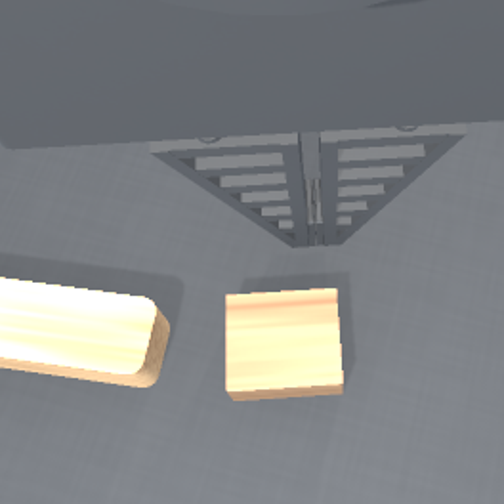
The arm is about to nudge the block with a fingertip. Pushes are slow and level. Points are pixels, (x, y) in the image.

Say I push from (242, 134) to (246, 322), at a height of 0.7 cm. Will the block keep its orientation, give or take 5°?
No.
